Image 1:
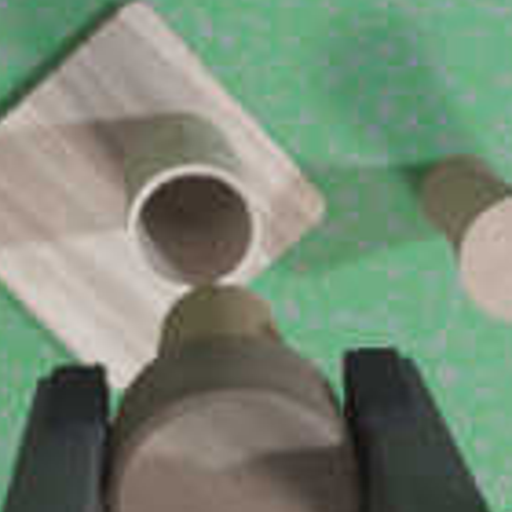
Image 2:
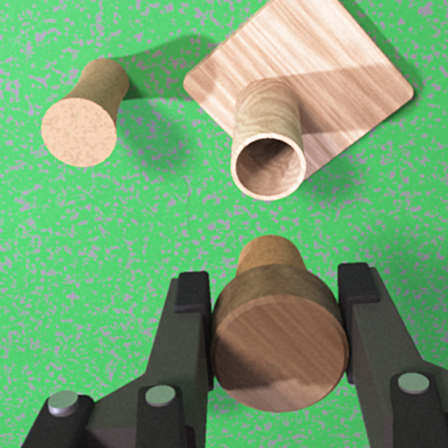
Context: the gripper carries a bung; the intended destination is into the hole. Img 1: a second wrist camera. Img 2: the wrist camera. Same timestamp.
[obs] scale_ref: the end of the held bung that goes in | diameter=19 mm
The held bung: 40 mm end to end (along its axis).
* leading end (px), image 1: [218, 335]
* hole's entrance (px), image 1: [194, 230]
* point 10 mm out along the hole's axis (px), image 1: [198, 247]
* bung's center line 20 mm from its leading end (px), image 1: [226, 412]
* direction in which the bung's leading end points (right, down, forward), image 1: [0.01, -0.36, 0.93]
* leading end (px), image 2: [270, 263]
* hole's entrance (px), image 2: [268, 167]
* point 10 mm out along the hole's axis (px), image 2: [268, 183]
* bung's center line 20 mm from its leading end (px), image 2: [274, 306]
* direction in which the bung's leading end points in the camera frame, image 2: [0.01, -0.36, 0.93]
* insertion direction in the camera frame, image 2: [0.04, -0.47, 0.88]
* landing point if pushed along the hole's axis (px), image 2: [267, 167]
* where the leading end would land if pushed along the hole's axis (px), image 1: [195, 230]
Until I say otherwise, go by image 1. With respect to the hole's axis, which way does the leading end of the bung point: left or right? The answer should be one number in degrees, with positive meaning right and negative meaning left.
3.1
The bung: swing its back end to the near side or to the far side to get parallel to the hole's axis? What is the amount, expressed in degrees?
6.1° to the near side
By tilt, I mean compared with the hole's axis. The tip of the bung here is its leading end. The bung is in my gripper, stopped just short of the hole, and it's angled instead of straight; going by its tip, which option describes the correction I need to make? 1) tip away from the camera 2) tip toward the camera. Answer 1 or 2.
1
